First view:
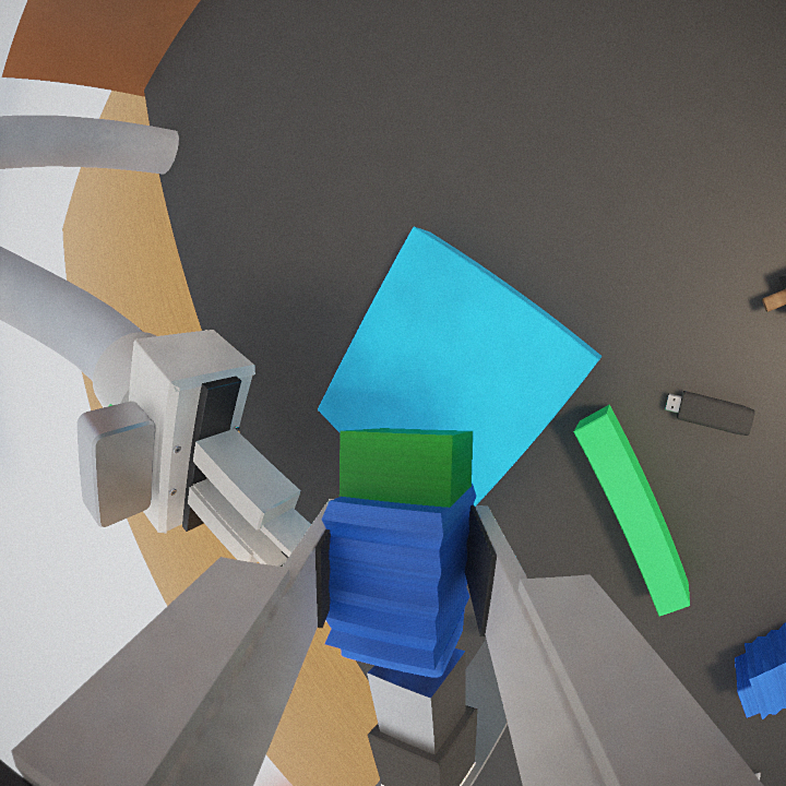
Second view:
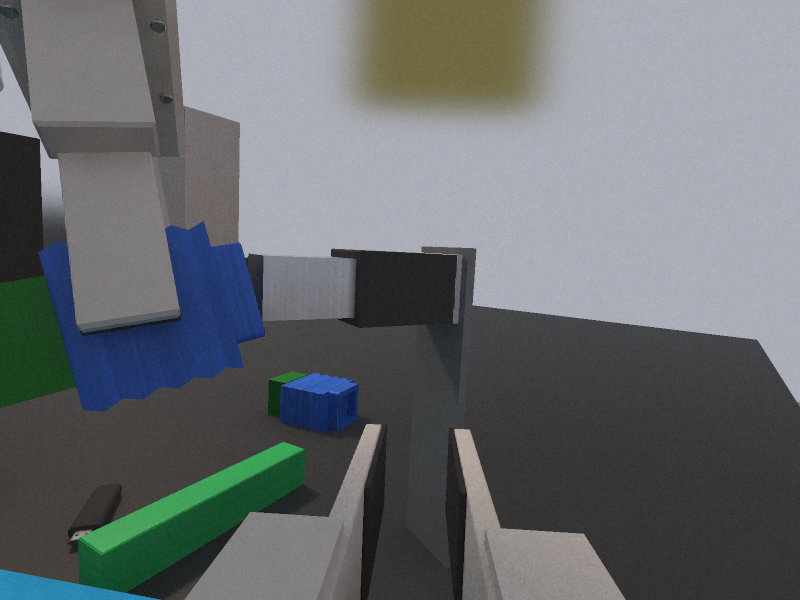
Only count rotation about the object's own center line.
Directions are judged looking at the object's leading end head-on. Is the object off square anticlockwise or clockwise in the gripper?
Anticlockwise
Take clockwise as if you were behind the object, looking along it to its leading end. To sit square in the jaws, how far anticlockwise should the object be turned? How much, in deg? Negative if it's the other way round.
18
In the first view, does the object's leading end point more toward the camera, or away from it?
Away
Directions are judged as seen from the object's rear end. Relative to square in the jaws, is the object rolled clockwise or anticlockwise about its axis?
Clockwise
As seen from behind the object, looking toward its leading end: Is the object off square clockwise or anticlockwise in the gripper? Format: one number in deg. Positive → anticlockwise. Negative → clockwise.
-18
